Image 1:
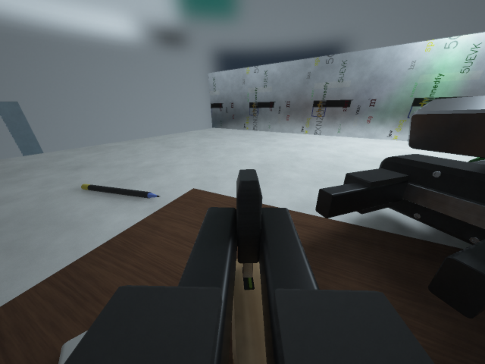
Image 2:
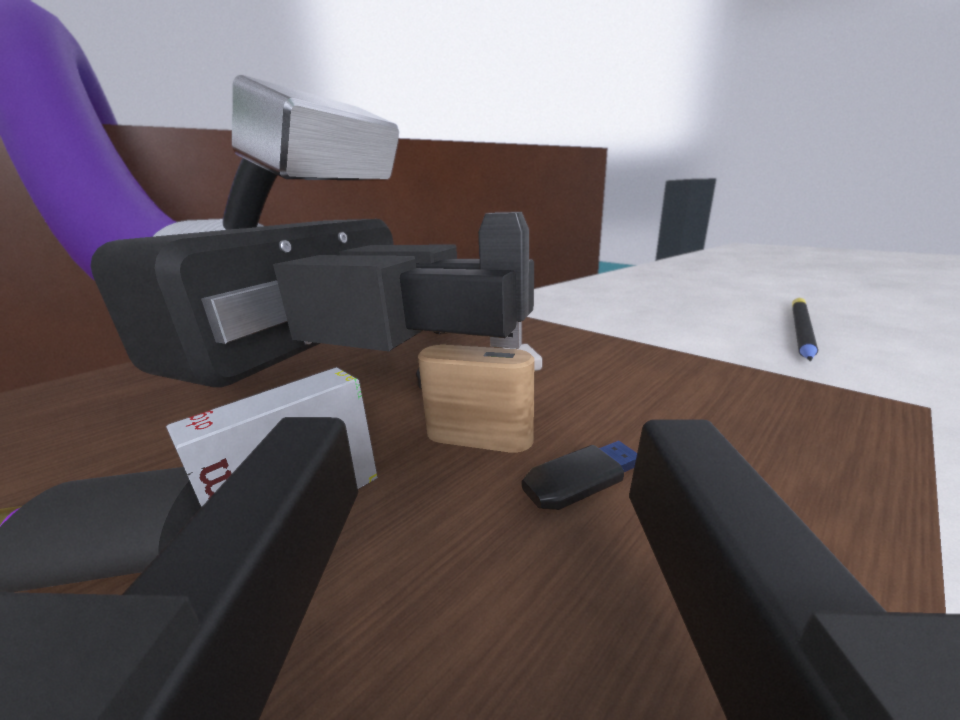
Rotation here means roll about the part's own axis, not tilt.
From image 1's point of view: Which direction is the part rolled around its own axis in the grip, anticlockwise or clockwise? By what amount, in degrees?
3° anticlockwise

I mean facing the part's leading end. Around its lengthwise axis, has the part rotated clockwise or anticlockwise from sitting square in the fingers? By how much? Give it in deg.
3° clockwise
